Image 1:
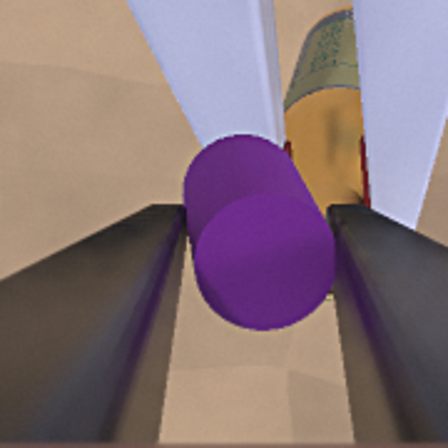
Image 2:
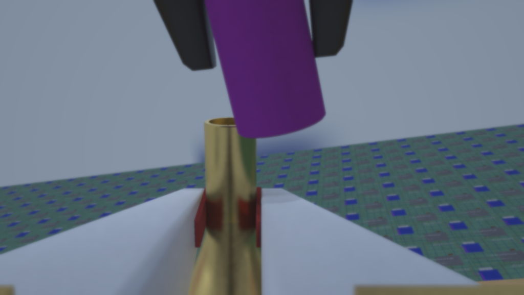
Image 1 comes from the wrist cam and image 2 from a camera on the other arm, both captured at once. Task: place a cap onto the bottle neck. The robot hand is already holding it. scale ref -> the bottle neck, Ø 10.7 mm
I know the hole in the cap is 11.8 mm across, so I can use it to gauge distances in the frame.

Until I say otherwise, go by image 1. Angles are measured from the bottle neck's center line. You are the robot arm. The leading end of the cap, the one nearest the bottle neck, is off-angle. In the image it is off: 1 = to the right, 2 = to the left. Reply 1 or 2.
2

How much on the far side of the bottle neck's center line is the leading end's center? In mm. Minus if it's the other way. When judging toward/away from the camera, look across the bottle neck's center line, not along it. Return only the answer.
-8.7

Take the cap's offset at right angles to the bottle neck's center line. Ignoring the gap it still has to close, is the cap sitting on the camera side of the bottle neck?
Yes

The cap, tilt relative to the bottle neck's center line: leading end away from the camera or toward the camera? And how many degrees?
7° away

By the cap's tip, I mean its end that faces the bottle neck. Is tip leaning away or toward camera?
away

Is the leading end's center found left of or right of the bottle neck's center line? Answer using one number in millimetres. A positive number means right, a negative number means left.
-13.4
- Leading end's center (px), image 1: (241, 191)
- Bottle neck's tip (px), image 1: (324, 266)
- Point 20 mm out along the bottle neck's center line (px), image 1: (314, 333)
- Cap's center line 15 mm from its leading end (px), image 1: (253, 224)
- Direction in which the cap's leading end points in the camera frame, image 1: [-0.11, -0.26, 0.96]
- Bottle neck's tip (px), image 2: (230, 121)
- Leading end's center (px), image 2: (281, 123)
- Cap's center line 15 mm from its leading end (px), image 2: (262, 39)
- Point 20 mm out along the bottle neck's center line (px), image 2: (228, 19)
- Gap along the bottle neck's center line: 1.9 mm
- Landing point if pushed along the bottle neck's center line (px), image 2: (281, 133)
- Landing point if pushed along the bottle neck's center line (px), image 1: (243, 186)

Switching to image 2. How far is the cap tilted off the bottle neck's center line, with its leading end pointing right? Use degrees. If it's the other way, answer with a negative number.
13
